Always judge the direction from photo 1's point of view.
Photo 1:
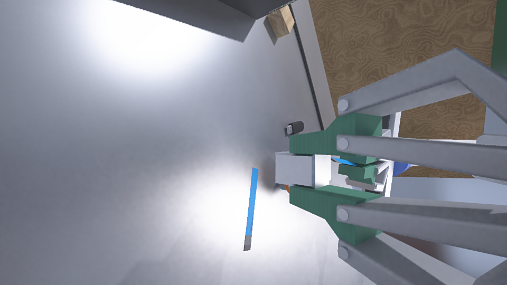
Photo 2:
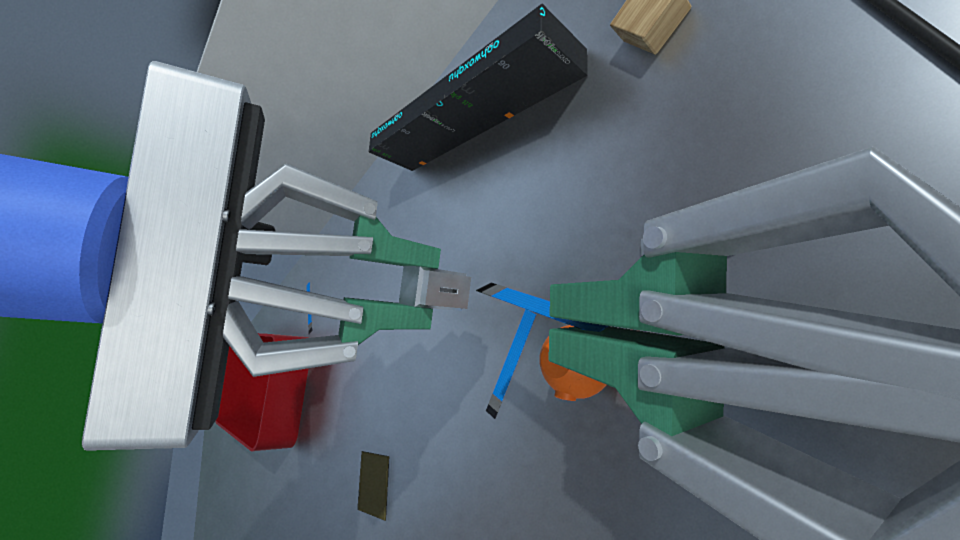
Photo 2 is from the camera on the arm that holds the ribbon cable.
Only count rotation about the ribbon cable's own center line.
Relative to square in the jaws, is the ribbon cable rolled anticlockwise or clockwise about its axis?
Clockwise
